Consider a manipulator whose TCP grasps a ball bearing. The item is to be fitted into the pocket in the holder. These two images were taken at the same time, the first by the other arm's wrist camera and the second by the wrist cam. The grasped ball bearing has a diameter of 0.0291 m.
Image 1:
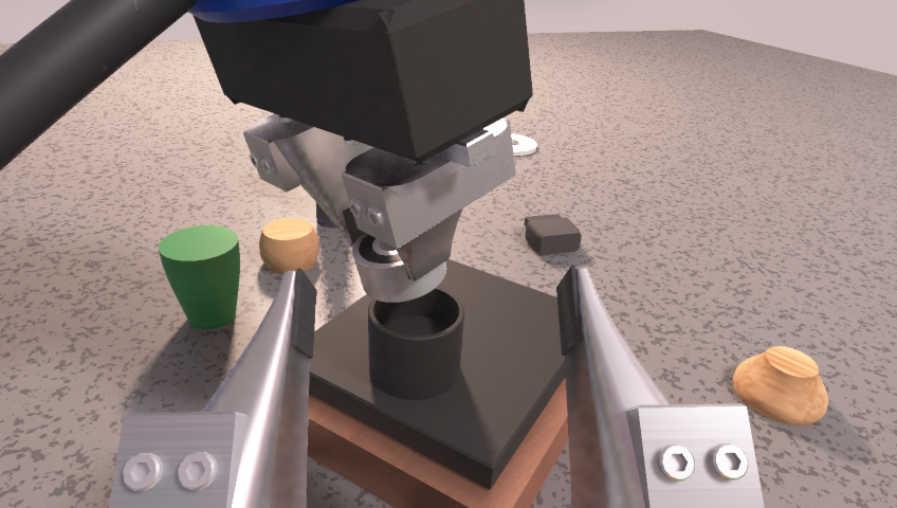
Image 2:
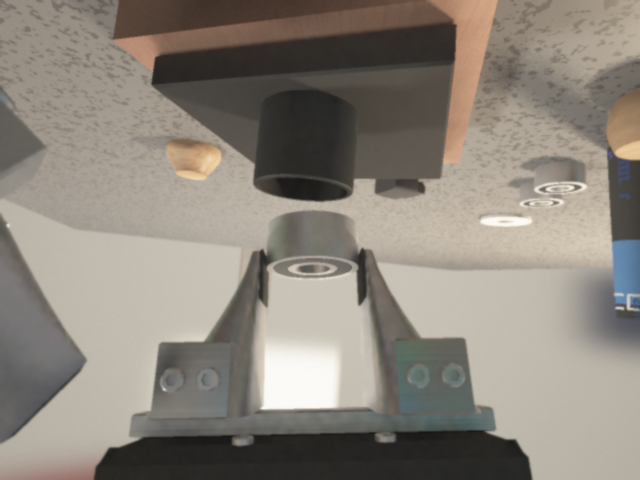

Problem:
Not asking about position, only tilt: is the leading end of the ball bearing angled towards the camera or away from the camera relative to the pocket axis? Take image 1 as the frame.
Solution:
away
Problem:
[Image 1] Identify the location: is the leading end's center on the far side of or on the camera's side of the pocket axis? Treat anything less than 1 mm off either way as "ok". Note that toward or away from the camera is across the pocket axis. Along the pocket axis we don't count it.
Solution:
far side
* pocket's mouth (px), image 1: (416, 309)
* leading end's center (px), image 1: (404, 274)
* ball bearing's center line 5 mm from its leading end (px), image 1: (401, 262)
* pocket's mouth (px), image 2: (303, 190)
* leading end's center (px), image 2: (312, 228)
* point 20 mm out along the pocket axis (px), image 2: (297, 249)
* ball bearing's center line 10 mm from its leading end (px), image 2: (312, 257)
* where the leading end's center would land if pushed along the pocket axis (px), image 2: (315, 189)
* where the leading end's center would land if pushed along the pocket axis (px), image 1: (403, 306)
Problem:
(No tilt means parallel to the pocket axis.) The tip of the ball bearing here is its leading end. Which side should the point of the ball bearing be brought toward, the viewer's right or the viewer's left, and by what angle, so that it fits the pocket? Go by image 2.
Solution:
The viewer's right, 5°
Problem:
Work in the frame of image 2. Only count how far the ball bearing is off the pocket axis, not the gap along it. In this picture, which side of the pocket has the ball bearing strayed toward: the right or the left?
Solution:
It has strayed toward the right.
